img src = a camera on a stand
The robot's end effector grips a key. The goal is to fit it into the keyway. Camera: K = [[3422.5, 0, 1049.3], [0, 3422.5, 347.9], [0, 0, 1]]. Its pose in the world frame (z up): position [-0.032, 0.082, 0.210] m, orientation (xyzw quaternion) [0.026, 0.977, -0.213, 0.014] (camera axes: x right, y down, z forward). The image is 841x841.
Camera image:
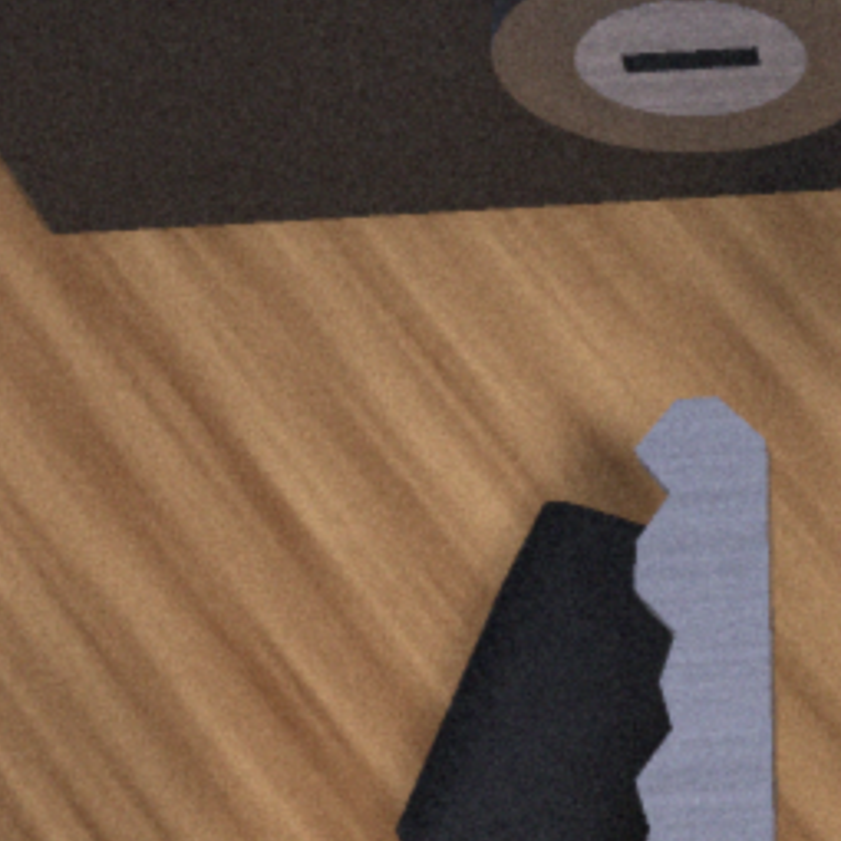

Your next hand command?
Shift the key 2.2 mm to the near side. Then slide it straight in.
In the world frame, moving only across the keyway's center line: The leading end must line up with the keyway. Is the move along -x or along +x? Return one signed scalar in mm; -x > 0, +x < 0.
-0.2
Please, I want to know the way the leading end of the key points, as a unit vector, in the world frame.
[0.01, -1.00, 0.00]
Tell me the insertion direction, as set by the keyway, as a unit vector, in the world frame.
[0.00, -1.00, 0.00]
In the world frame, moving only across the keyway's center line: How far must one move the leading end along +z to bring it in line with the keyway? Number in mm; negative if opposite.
+2.2
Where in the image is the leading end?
(699, 405)
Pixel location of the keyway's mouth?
(691, 59)
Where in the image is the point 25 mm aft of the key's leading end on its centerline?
(703, 816)
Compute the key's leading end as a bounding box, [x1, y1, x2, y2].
[675, 396, 722, 414]
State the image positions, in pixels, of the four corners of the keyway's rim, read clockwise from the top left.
(620, 53), (756, 46), (761, 65), (626, 73)
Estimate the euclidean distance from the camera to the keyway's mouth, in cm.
21.0 cm
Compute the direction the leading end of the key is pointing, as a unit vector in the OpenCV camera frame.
[-0.05, -0.91, 0.42]
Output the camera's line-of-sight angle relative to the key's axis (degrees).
66 degrees
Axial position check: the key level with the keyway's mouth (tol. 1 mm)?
No
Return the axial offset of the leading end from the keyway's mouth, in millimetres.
22.0 mm
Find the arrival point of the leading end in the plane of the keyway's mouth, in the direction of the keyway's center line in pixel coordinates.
(698, 77)
